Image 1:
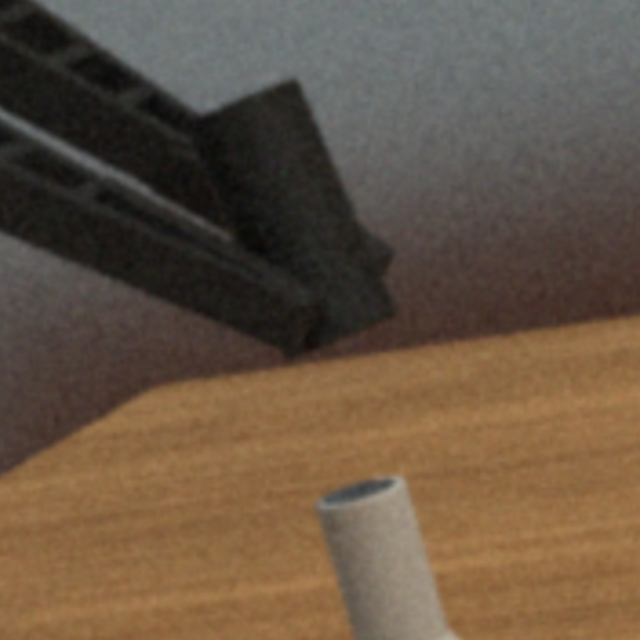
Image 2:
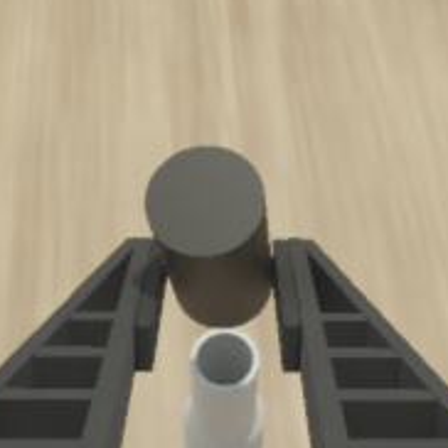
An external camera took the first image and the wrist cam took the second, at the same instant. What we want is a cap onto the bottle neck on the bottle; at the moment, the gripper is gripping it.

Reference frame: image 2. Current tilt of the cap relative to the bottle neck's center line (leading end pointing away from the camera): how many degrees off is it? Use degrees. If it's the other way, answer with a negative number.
11

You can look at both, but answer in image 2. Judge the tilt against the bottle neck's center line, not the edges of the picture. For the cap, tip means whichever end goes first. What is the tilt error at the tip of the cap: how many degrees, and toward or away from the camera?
11° away from the camera

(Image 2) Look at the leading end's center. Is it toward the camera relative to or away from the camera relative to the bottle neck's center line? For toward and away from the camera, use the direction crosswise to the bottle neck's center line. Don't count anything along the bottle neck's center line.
Away

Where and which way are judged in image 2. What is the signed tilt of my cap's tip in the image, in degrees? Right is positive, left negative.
4°

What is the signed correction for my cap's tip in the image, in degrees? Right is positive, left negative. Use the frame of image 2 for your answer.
-4°

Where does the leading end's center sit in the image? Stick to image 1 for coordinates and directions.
(342, 338)

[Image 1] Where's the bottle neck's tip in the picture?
(359, 491)

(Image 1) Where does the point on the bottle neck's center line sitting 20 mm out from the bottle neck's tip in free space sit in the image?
(313, 334)

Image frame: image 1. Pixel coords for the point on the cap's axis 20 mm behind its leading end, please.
(275, 183)

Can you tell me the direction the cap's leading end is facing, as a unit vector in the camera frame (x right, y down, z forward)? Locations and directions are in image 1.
[0.39, 0.92, 0.09]

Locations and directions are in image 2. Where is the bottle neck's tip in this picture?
(224, 358)

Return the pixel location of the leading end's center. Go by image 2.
(223, 281)

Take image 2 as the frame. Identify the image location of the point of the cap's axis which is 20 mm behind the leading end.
(211, 231)

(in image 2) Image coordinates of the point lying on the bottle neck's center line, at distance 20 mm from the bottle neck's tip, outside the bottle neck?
(225, 297)

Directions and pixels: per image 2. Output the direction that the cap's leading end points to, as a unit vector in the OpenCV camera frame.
[0.05, 0.45, 0.89]

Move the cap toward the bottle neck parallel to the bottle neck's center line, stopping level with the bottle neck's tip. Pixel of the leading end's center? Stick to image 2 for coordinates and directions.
(222, 339)

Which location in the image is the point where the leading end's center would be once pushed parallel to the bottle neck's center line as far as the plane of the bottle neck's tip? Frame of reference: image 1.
(385, 486)
